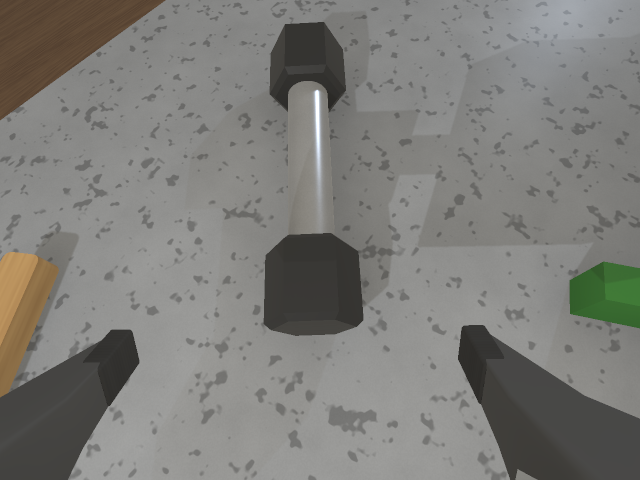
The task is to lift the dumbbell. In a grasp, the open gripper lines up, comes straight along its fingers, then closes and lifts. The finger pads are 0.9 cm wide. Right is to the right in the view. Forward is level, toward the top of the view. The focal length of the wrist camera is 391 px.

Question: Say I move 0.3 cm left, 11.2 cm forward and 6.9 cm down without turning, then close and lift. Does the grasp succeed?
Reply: Yes
